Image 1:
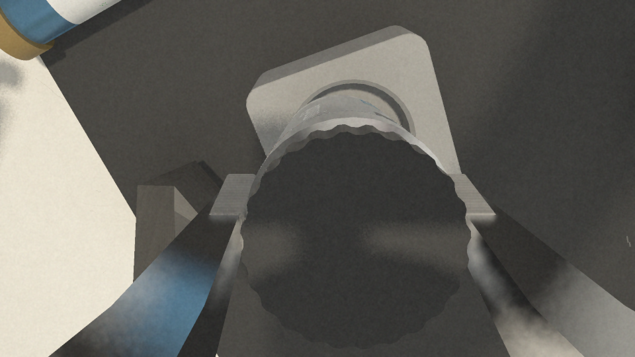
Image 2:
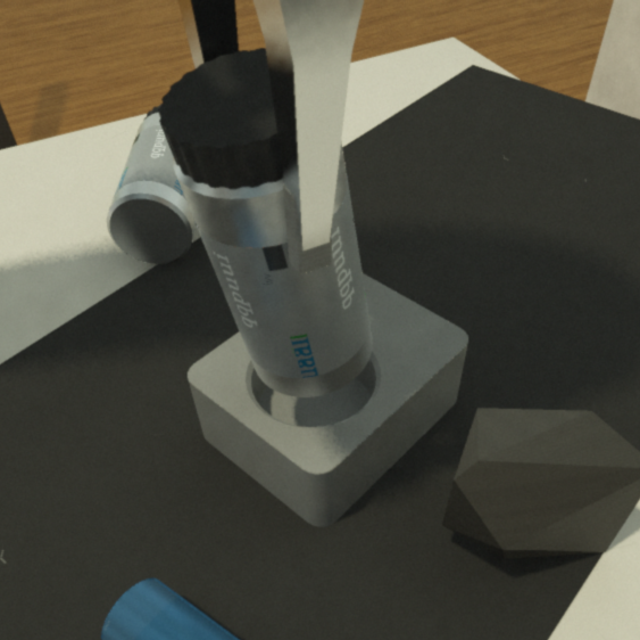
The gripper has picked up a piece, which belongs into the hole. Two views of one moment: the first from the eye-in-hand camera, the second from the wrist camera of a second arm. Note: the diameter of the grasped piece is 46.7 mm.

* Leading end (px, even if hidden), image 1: [338, 153]
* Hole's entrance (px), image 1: [352, 143]
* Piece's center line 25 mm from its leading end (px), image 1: [340, 165]
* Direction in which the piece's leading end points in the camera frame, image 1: [0.01, -0.22, 0.98]
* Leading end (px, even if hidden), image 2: [313, 350]
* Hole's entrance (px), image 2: [313, 374]
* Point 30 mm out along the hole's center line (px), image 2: [310, 321]
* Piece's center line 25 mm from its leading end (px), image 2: [300, 306]
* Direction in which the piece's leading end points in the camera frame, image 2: [0.14, 0.56, 0.82]
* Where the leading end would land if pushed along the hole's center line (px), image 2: [315, 387]
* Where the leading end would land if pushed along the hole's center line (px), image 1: [336, 137]
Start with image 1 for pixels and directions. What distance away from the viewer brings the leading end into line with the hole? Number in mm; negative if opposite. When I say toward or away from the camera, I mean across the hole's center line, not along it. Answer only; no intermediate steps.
+3.9
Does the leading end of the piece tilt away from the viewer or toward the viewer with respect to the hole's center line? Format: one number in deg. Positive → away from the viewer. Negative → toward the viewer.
+9
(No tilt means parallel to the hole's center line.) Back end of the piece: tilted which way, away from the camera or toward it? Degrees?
Toward the camera, 9°
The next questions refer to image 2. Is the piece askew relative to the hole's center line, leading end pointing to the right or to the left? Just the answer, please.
Right
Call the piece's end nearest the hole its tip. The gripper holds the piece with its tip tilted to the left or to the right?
The tip is tilted to the right.
